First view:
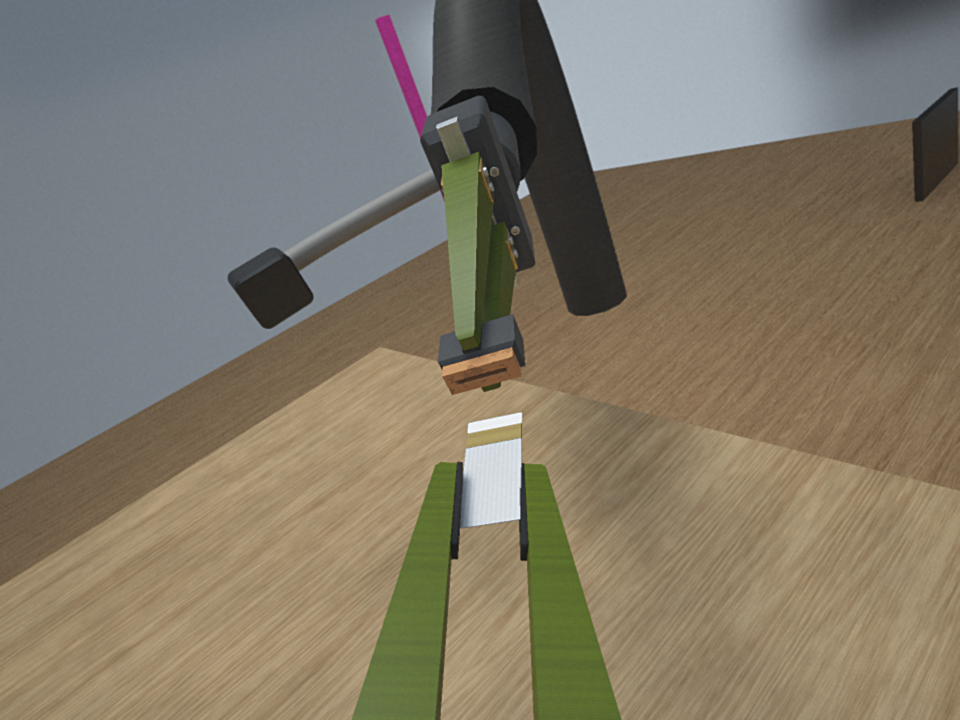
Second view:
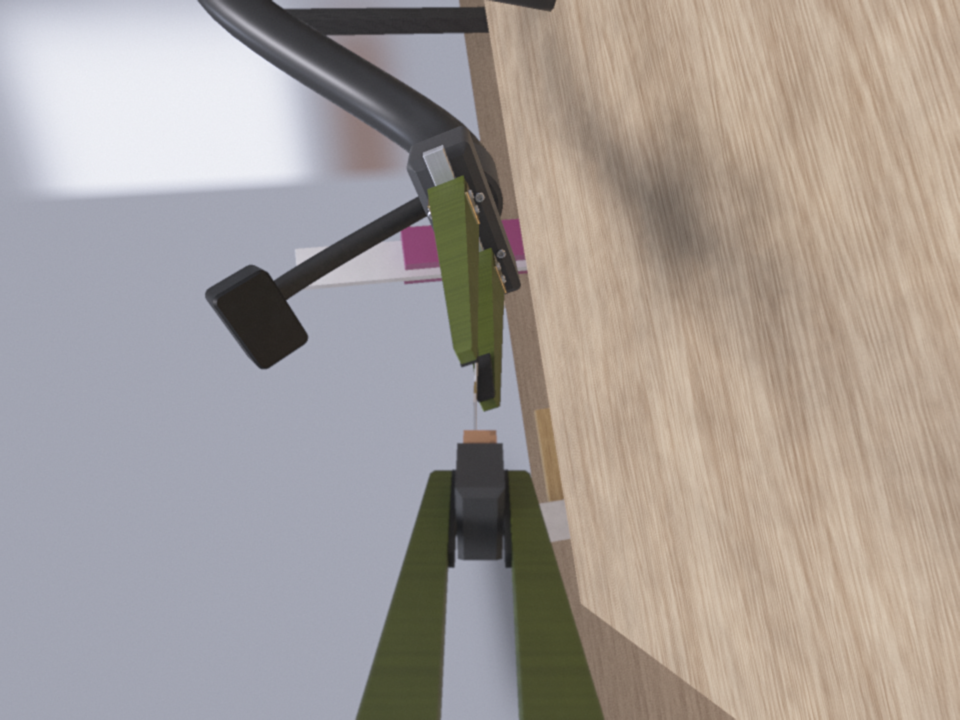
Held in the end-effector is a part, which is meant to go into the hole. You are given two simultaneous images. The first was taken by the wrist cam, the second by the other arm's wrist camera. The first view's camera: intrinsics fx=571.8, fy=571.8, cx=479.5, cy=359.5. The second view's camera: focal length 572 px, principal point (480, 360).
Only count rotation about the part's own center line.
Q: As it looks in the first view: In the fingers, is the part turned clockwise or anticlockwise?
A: Anticlockwise
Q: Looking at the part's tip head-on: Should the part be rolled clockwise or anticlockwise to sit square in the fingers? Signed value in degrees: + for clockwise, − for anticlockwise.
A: -20
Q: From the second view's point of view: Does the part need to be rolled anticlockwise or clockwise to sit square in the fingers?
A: Anticlockwise
